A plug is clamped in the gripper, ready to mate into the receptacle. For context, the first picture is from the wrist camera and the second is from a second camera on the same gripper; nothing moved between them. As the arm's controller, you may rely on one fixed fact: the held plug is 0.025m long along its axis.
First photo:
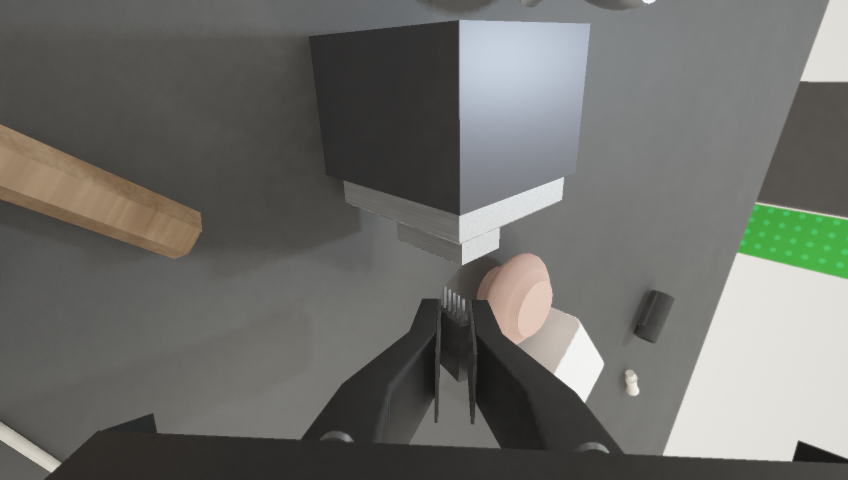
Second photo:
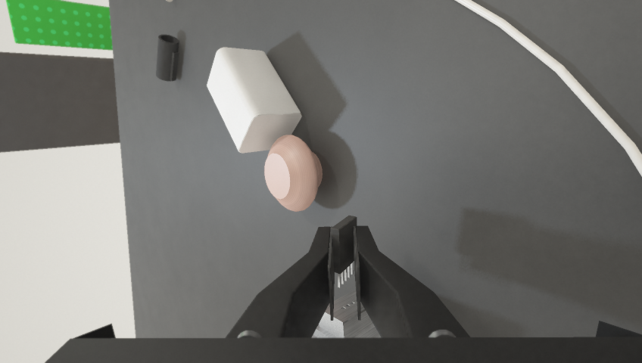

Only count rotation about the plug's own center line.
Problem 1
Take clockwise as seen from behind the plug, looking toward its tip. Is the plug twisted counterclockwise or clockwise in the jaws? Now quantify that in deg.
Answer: 30 degrees clockwise
